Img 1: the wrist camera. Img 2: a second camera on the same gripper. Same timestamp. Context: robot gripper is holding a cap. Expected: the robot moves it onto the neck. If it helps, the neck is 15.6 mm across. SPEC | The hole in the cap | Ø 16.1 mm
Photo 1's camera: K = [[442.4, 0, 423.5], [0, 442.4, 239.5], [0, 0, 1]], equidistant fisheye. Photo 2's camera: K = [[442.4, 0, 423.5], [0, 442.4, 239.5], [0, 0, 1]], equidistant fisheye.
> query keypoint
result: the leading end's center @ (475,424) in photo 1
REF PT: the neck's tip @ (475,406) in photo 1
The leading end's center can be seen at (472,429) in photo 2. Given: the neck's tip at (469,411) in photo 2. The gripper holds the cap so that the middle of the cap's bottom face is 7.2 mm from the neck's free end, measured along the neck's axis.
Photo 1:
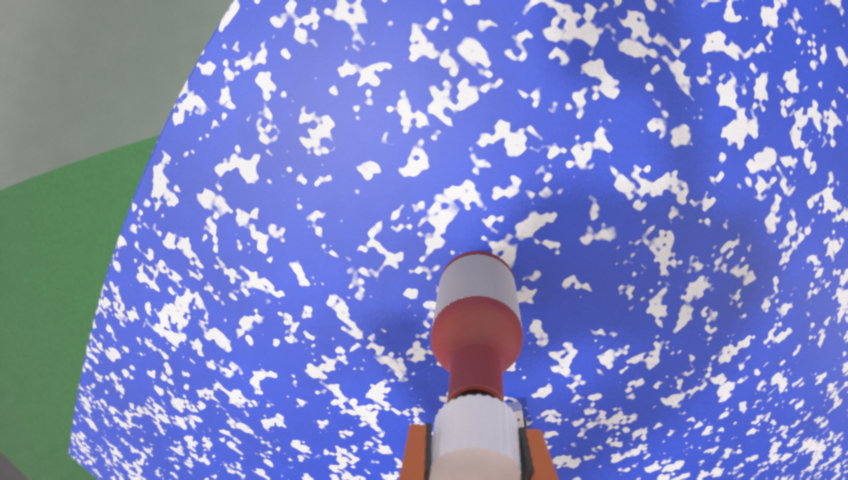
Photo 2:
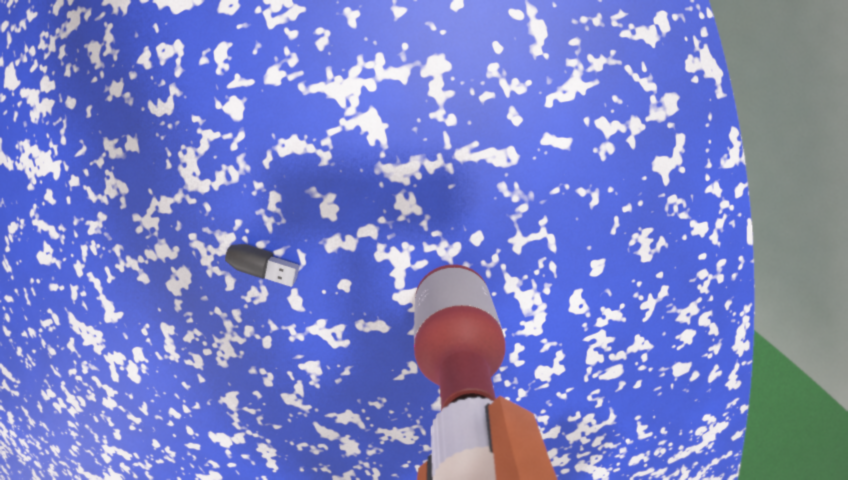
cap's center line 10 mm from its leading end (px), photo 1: (474,453)
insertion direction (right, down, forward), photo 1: [0.11, -0.37, 0.92]
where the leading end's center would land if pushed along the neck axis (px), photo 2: (469,411)
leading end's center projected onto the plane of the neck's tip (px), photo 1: (476,406)
